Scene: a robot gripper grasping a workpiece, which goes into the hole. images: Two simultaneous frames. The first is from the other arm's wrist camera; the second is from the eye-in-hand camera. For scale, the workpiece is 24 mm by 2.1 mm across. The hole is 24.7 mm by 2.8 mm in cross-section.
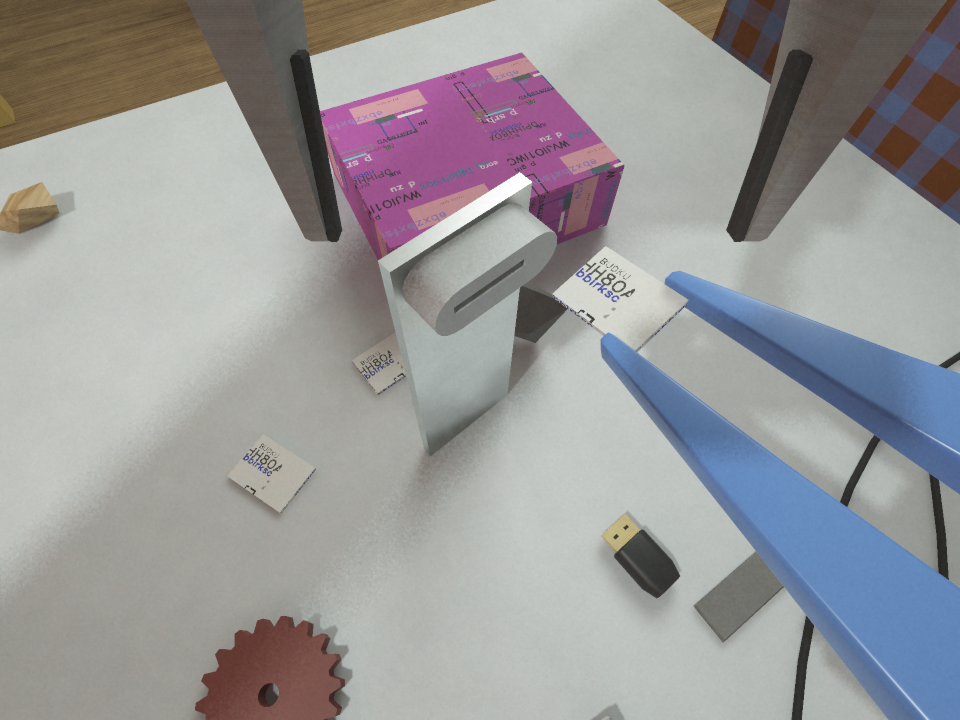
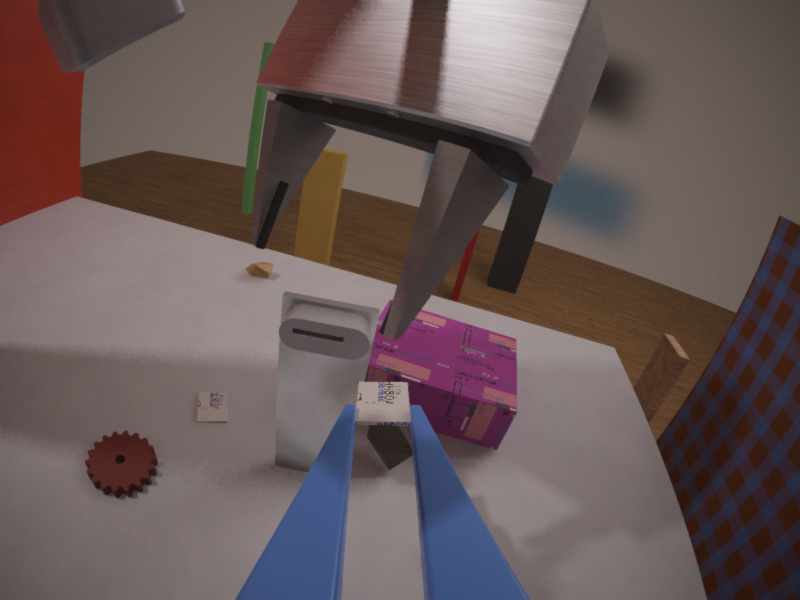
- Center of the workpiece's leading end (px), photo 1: [579, 271]
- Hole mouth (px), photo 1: [490, 286]
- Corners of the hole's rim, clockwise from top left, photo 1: [454, 307], [525, 259], [524, 265], [455, 314]
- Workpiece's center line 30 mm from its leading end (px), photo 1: [655, 324]
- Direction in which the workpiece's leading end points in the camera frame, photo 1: [-0.64, -0.60, 0.48]
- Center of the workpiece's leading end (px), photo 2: [383, 383]
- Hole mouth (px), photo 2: [317, 335]
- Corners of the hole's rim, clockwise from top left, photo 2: [292, 328], [343, 338], [343, 342], [292, 333]
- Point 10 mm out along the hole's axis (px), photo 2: [314, 347]
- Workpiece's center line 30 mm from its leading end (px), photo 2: [382, 420]
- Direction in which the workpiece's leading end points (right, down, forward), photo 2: [-0.04, -0.35, 0.94]
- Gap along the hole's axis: 3.1 mm
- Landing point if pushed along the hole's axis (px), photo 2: [383, 379]
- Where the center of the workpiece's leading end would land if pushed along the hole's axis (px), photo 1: [572, 265]
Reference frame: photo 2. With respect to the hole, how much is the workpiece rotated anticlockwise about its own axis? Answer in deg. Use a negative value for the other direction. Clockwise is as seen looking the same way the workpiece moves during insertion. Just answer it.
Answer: +10
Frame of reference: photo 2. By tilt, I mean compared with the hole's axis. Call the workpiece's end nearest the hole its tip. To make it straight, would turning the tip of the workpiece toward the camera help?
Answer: Yes
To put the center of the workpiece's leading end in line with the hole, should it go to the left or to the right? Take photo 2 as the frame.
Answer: Left
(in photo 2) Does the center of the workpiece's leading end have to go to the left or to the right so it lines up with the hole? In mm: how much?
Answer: Left, 34.7 mm
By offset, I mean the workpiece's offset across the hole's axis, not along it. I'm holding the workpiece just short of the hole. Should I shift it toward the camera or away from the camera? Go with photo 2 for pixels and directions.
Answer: I should shift it toward the camera.
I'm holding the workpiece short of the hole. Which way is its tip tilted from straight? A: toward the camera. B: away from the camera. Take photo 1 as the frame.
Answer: B
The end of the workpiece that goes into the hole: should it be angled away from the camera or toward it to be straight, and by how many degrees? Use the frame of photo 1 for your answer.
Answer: Toward the camera, 6°
